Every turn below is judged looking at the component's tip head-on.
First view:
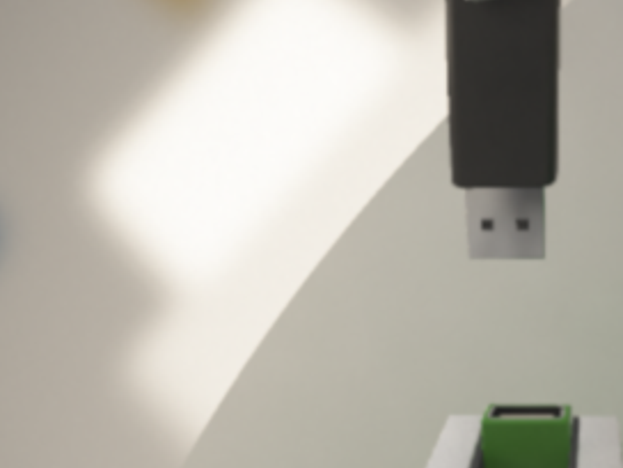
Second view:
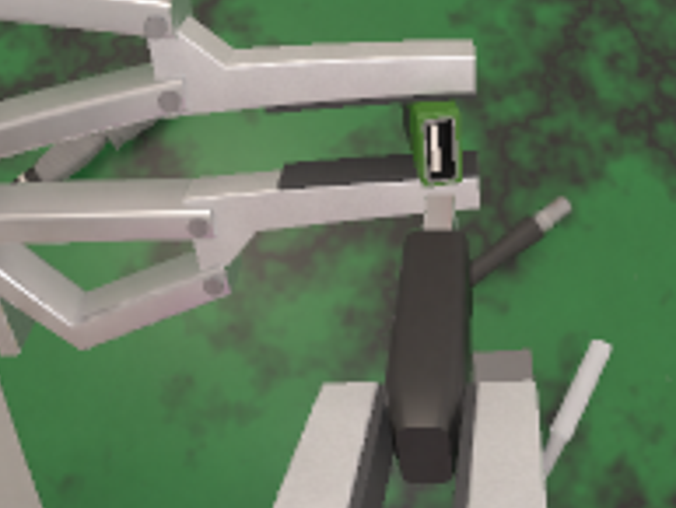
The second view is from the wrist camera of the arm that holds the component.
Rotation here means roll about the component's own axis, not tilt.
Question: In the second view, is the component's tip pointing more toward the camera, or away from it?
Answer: away
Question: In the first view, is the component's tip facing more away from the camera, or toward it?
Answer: away
